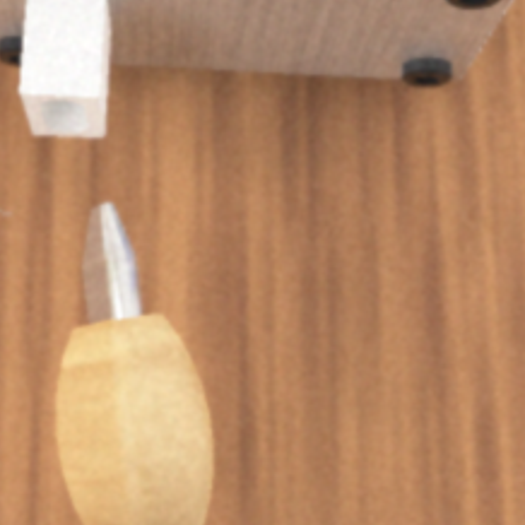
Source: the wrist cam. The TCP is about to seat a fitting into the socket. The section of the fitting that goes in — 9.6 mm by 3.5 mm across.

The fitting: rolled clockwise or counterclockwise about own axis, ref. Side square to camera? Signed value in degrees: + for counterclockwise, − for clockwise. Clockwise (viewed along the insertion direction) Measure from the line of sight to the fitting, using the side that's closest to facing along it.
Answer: -21
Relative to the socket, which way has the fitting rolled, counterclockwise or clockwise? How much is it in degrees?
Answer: 22 degrees clockwise
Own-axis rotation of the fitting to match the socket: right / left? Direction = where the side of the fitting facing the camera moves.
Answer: Left
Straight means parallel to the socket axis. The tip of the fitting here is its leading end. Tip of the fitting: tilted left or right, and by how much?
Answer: Left by 11°
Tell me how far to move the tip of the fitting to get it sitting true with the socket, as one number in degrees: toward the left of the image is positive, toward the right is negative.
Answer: -11°
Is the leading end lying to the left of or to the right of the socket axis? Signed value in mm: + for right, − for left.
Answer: 4.6
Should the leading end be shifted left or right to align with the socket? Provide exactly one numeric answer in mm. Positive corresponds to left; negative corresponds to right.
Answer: 4.6
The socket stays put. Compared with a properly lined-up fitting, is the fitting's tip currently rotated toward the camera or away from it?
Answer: The tip is rotated 6° toward the camera.
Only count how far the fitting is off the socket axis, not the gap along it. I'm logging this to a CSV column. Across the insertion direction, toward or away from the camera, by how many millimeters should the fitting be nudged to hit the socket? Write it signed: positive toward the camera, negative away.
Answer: -6.6
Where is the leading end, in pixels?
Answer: (101, 206)
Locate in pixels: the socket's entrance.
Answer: (64, 116)
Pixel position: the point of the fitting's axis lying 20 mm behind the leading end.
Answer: (126, 401)
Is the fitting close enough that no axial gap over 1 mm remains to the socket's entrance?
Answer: No
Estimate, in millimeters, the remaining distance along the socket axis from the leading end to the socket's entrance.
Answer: 11.5 mm
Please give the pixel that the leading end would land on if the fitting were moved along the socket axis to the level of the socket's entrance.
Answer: (108, 99)
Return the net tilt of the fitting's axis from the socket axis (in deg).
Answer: 12
